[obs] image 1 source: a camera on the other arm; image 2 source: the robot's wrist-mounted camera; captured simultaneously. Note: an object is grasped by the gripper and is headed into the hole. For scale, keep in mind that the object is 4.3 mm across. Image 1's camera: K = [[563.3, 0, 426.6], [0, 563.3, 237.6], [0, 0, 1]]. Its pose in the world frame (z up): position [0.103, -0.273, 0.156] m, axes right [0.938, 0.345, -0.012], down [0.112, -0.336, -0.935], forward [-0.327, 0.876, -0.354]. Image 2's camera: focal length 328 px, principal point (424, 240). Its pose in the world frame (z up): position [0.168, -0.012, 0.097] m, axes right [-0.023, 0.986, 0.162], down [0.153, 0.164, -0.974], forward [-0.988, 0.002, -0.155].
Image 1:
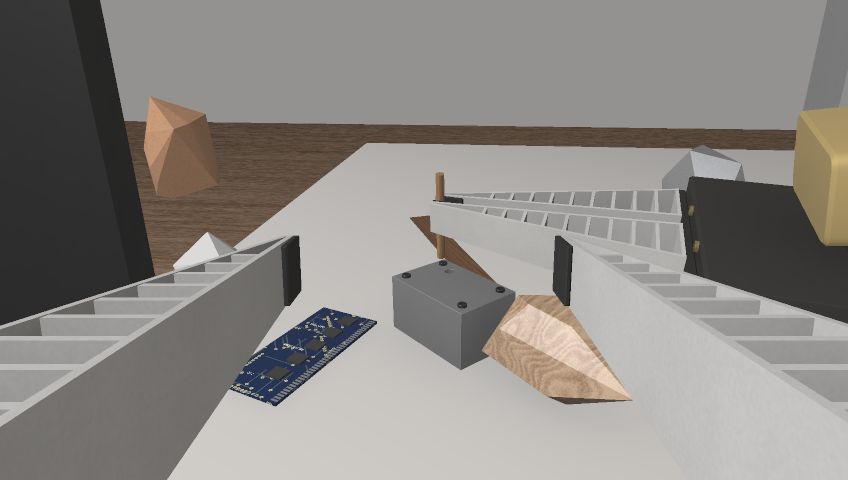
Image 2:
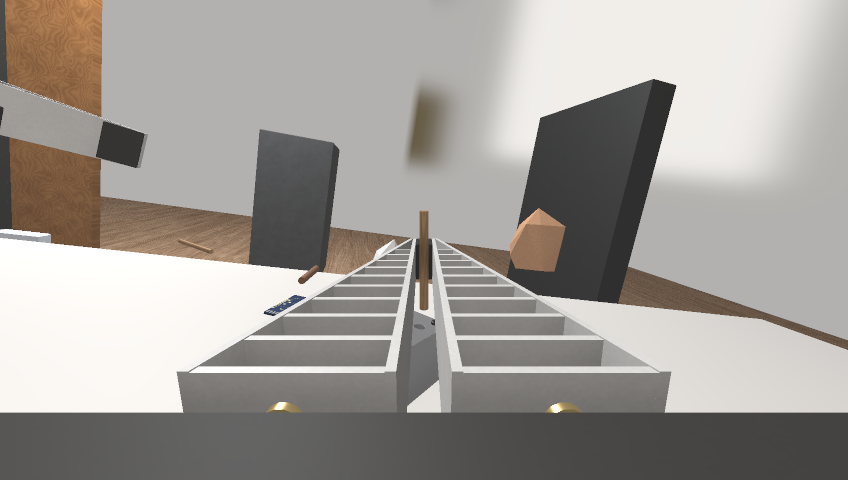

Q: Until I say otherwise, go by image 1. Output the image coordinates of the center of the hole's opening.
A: (449, 271)
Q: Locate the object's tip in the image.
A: (441, 256)
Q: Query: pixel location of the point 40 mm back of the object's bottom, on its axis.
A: (440, 190)
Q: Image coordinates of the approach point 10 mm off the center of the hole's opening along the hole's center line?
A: (449, 254)
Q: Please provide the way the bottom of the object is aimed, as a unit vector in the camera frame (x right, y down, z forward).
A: [0.02, 0.86, 0.50]
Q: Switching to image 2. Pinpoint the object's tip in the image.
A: (423, 308)
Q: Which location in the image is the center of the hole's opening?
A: (419, 326)
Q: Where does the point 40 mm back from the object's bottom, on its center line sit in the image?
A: (423, 229)
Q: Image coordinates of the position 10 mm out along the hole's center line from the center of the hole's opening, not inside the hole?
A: (423, 307)
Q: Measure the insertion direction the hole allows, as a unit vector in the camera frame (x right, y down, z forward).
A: [-0.16, 0.97, 0.16]
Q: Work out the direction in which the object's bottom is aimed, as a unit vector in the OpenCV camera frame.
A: [0.00, 0.98, 0.20]
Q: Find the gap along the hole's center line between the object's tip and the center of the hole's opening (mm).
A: 7 mm
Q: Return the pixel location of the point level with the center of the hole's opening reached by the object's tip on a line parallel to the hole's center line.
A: (421, 322)
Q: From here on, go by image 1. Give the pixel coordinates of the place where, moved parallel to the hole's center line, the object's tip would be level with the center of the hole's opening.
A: (441, 269)
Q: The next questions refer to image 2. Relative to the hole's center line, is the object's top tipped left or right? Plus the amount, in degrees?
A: Left, 9 deg
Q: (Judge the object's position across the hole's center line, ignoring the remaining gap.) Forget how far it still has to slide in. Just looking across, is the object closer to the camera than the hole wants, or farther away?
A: farther away
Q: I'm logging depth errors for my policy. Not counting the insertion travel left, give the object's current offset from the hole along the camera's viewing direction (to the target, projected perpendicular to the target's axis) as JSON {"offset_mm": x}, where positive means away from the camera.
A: {"offset_mm": 5}
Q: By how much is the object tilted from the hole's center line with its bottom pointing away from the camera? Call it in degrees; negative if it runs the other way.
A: 3
